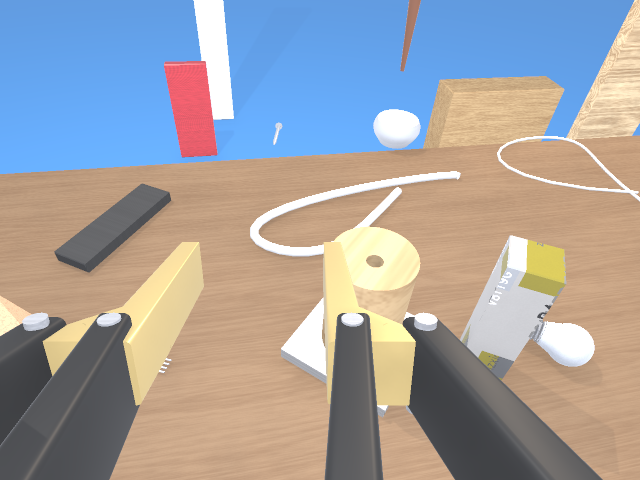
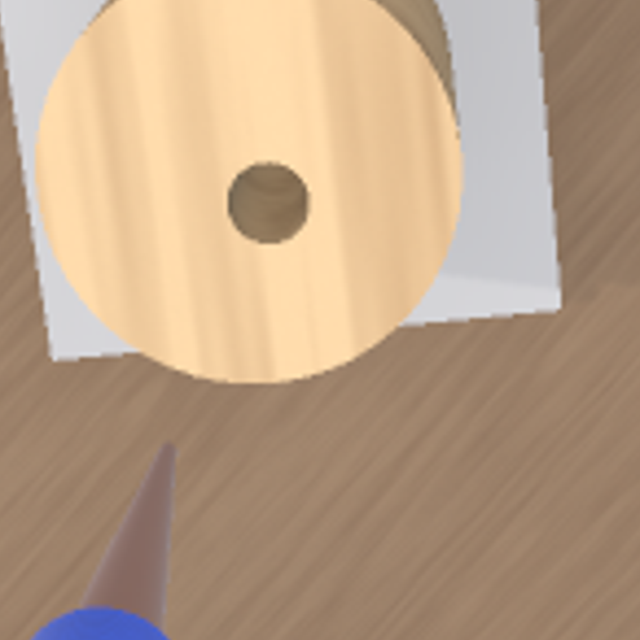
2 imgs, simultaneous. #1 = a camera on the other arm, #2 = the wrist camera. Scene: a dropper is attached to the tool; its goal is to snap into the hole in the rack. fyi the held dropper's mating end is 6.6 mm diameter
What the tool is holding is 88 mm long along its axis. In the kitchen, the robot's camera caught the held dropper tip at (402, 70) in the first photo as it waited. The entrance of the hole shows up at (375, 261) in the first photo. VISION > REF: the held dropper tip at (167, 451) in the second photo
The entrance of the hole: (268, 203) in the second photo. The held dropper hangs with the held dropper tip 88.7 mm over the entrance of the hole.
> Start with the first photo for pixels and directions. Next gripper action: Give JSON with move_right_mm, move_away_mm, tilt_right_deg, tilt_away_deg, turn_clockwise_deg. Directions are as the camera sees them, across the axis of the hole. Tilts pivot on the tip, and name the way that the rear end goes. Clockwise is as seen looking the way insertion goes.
{"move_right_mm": 3.6, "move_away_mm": -0.6, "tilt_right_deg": 0, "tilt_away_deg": 0, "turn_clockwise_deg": 0}
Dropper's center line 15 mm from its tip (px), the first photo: (411, 21)
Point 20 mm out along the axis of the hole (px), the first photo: (381, 229)
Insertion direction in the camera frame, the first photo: [-0.05, 0.73, 0.69]
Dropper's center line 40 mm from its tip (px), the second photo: (117, 633)
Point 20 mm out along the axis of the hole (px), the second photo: (259, 244)
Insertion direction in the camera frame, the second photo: [0.00, -0.38, 0.93]
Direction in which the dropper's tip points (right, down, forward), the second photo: [0.00, -0.38, 0.93]
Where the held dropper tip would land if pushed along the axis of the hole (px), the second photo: (234, 212)
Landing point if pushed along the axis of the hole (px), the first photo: (367, 258)

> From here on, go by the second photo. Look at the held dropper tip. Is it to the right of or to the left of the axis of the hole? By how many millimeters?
Left, 3.5 mm

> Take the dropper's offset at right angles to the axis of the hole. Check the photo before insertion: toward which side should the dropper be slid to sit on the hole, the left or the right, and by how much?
The right, 3.5 mm

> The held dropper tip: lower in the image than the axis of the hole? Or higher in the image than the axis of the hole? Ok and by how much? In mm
Lower, 1.0 mm
